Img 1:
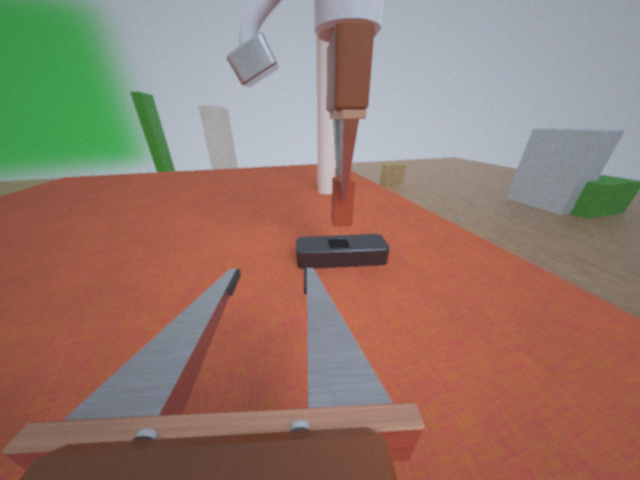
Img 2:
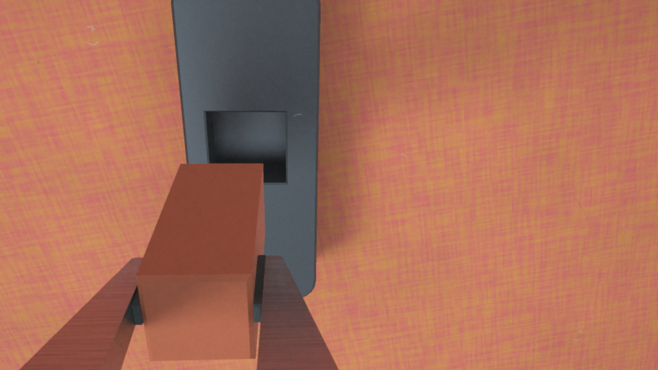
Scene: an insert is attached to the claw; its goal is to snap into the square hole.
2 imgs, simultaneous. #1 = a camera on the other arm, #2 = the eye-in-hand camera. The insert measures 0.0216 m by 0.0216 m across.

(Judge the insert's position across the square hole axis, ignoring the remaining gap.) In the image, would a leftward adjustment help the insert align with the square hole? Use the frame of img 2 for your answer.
No
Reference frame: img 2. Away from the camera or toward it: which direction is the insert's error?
Away from the camera.
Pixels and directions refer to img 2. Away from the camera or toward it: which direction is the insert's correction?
Toward the camera.
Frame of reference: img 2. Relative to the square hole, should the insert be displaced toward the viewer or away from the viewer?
Toward the viewer
